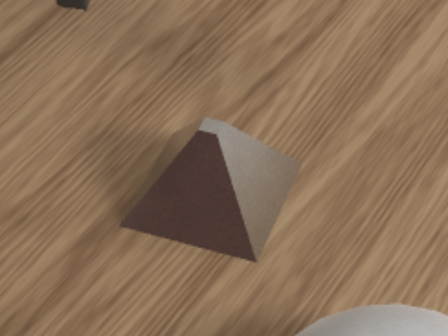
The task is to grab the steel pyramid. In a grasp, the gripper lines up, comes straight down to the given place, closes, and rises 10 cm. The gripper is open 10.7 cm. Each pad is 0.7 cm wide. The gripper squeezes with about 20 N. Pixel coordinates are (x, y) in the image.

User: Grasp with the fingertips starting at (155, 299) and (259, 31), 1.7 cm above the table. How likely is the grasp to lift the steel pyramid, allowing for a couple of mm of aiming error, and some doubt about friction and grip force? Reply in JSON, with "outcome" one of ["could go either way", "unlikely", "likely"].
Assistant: {"outcome": "could go either way"}
